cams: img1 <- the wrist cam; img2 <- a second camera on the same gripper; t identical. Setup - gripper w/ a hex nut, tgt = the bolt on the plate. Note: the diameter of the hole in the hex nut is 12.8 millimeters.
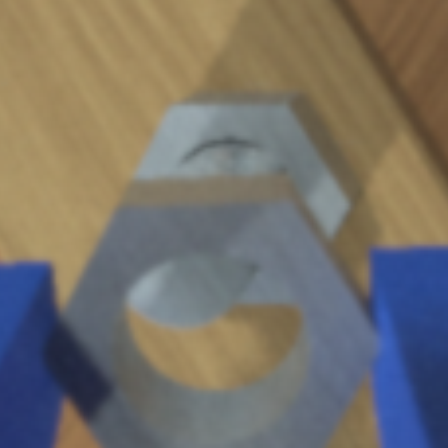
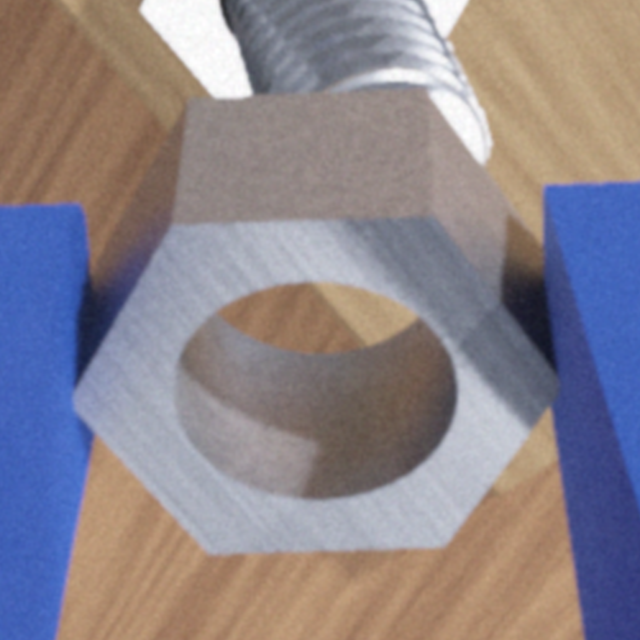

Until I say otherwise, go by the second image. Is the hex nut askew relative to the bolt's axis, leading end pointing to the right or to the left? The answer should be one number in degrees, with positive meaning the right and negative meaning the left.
11

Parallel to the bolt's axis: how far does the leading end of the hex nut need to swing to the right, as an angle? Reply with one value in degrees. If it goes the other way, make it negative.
-11

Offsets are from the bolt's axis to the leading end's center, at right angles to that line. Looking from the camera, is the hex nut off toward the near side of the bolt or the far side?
Near side

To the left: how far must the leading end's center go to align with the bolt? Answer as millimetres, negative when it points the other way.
-4.7
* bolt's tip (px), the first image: (176, 260)
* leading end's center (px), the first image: (215, 305)
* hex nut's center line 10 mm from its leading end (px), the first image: (210, 349)
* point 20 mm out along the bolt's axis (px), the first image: (95, 339)
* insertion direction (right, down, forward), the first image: [0.22, -0.14, 0.97]
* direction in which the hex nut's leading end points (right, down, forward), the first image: [0.03, -0.12, 0.99]
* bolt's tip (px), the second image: (384, 166)
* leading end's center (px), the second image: (318, 253)
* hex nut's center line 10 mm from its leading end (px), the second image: (315, 391)
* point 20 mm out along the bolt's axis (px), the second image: (479, 415)
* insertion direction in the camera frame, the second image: [-0.19, -0.47, 0.86]
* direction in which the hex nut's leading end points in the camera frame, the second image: [0.01, -0.49, 0.87]
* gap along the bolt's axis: 8.2 mm
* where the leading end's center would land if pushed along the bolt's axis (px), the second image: (291, 161)
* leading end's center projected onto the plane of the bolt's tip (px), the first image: (239, 275)

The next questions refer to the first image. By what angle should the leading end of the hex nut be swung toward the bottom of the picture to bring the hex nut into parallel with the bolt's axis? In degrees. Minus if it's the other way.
-1
